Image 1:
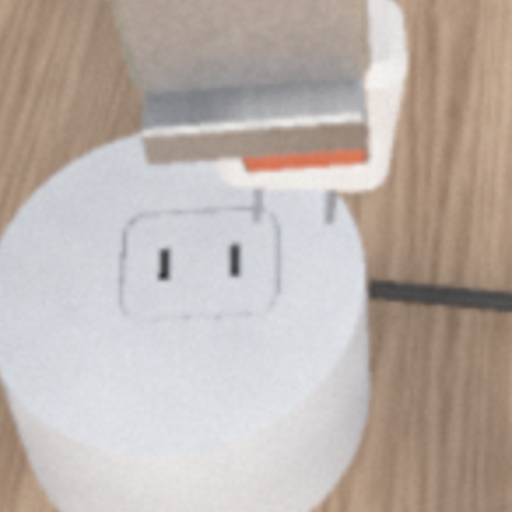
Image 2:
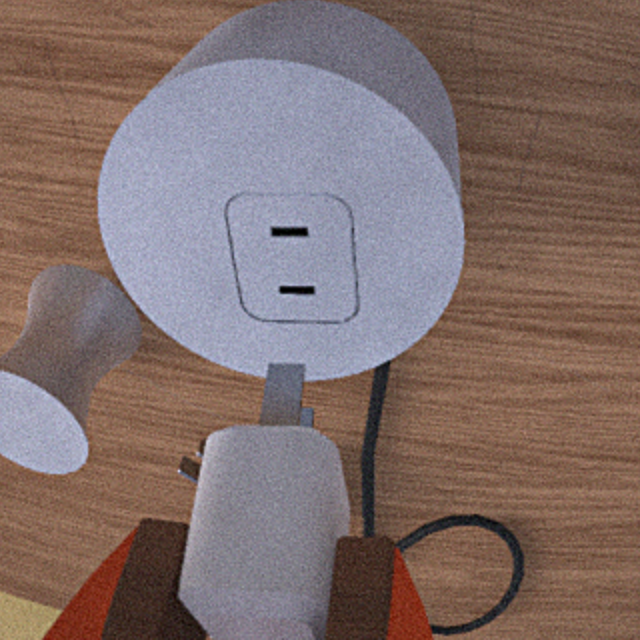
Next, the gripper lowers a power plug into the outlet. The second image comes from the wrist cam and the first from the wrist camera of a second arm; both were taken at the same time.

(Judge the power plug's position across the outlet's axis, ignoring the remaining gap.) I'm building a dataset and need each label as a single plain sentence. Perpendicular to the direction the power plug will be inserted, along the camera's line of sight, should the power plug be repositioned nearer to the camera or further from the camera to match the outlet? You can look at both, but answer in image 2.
It should be repositioned nearer to the camera.
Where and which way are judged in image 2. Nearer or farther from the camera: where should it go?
nearer
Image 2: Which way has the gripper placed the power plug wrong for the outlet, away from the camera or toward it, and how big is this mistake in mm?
Away from the camera, 16.7 mm.
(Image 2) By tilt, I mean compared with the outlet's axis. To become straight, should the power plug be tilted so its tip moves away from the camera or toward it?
It should be tilted so its tip moves away from the camera.
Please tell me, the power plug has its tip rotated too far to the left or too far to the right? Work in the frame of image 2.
Too far to the left.
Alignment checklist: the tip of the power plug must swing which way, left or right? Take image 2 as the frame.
right
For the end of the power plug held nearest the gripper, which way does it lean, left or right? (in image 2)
right
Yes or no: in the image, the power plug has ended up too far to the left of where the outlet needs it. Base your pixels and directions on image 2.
No
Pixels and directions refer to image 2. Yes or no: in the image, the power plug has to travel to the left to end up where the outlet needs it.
Yes
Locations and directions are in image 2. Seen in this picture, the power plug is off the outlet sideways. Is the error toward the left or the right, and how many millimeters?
Toward the right, 5.3 mm
